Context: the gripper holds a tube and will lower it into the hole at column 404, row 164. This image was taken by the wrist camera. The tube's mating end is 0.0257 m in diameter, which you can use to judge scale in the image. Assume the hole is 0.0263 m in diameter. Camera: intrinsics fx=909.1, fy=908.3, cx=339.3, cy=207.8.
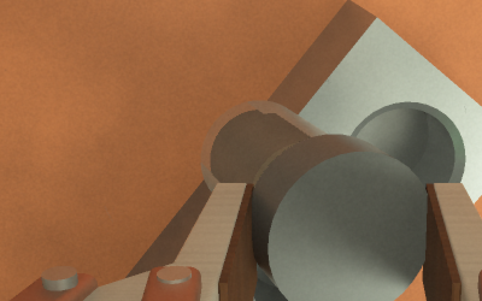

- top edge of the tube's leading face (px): (253, 105)
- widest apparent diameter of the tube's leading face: 102 px
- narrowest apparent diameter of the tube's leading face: 94 px
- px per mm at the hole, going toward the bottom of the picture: 4.0
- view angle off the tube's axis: 23.1 degrees
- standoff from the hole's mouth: 2.4 mm
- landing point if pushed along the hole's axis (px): (254, 152)
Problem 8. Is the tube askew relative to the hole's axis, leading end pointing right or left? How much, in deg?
left, 11.5 degrees
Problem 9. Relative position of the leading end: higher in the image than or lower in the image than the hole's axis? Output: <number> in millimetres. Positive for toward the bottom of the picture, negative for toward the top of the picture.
-5.0
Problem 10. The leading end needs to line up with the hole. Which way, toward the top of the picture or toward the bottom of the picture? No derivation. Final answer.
down
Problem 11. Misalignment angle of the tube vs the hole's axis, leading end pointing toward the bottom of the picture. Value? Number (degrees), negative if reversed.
0.9
